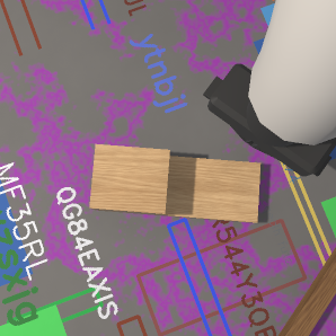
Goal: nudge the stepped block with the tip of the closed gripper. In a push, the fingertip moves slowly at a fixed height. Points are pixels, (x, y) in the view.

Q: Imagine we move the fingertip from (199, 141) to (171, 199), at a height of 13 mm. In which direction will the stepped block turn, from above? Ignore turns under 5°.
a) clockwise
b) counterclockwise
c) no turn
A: a

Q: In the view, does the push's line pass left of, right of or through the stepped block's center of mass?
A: Right of it

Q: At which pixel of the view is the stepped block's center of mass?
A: (155, 184)
